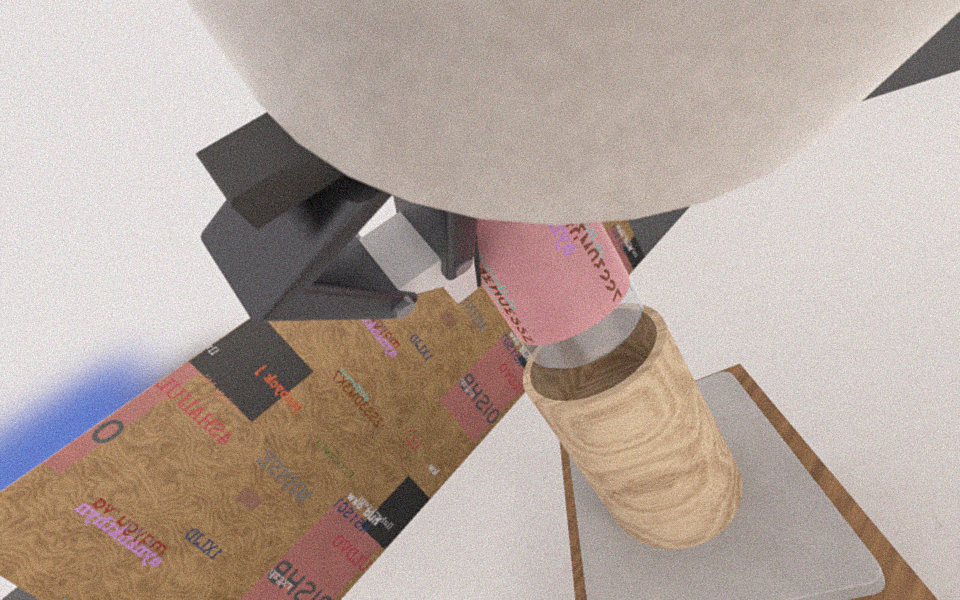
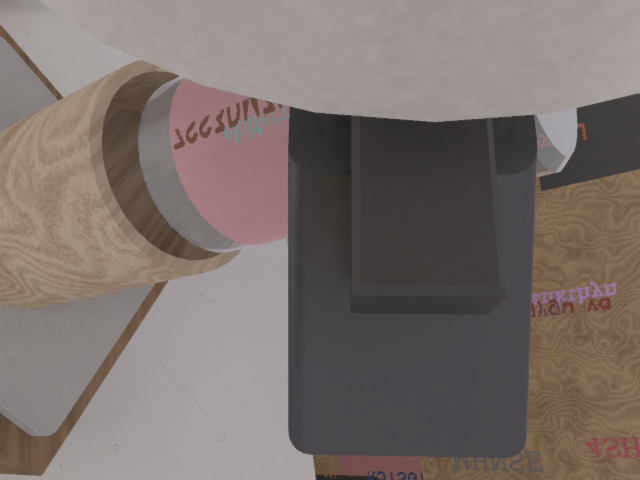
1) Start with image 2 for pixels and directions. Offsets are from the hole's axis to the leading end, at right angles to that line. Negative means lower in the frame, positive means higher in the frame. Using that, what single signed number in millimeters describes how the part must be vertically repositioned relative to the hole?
+1.8 mm

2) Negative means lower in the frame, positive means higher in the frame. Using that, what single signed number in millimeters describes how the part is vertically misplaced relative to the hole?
-1.8 mm

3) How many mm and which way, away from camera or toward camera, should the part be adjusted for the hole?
1.6 mm away from the camera.

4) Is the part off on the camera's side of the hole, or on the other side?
the camera's side
